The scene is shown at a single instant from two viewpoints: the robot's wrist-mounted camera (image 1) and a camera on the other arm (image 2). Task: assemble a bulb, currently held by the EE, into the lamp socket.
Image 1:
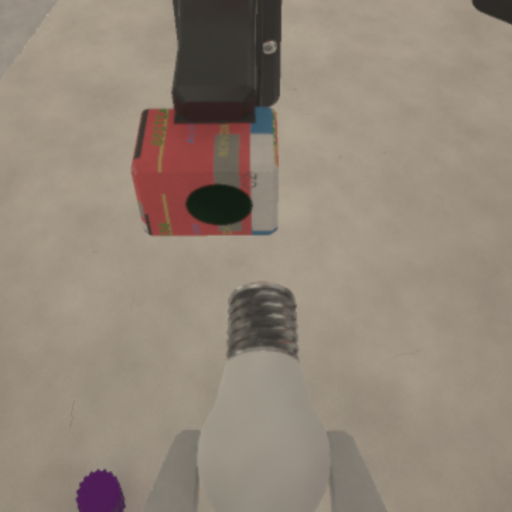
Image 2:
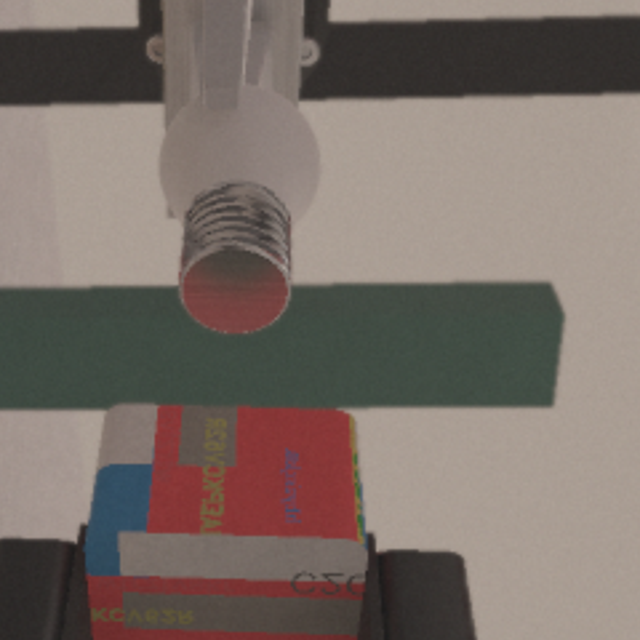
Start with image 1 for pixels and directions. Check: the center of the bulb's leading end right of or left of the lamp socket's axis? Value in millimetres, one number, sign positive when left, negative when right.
-8.2
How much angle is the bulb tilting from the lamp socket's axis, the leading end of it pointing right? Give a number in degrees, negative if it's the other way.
0.2
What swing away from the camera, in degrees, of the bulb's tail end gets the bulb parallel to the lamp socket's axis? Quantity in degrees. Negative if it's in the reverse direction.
0.1
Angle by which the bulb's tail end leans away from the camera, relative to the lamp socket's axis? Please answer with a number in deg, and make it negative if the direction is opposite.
-0.1
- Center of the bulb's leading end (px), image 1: (262, 298)
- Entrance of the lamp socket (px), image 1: (219, 205)
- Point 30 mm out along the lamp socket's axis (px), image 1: (211, 356)
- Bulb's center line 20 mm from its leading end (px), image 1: (263, 421)
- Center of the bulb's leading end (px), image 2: (234, 292)
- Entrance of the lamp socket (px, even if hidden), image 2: (229, 489)
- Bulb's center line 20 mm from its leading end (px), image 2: (238, 187)
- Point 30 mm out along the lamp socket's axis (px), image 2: (235, 296)
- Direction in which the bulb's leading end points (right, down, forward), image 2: [-0.04, 0.64, -0.77]
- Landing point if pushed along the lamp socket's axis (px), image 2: (230, 426)
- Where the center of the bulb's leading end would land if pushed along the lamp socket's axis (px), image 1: (260, 205)
